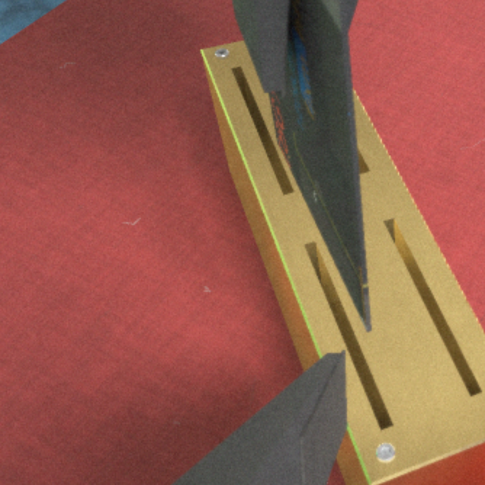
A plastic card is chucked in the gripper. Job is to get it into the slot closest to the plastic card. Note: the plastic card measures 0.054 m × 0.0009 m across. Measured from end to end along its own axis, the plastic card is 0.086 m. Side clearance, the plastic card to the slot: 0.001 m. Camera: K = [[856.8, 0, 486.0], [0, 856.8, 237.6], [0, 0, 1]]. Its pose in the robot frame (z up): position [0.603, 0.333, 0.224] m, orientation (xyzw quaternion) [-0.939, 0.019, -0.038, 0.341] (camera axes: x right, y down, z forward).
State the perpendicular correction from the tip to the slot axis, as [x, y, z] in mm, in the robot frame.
[2.3, 1.8, 0.0]
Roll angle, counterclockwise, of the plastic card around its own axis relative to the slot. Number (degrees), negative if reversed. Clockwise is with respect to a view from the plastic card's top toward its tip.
1
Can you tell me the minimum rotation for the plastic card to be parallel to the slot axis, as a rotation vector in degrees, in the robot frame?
[0, 0, 0]
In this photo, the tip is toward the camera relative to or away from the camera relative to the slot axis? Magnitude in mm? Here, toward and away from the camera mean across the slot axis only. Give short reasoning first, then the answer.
Tip at (320, 229), slot at (345, 328)
Gap along the axis ≈ 37.9 mm
Pushed straight in, it lands at (335, 334)
Its miss has a component of 4.9 px toward the camera
Scale that way ≈ 3.55 px/mm
Offset = 4.9 / 3.55 = 1.4 mm
Answer: 1.4 mm toward
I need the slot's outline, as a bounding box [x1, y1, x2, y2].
[303, 241, 393, 430]
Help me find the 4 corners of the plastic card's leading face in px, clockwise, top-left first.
(279, 146), (283, 145), (369, 325), (364, 327)
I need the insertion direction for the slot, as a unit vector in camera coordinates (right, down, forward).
[-0.06, 0.64, 0.76]
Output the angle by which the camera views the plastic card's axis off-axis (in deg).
41
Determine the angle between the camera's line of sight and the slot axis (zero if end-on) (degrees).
34
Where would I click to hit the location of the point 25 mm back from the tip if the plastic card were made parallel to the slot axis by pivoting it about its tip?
(307, 137)
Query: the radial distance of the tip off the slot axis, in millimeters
2.9
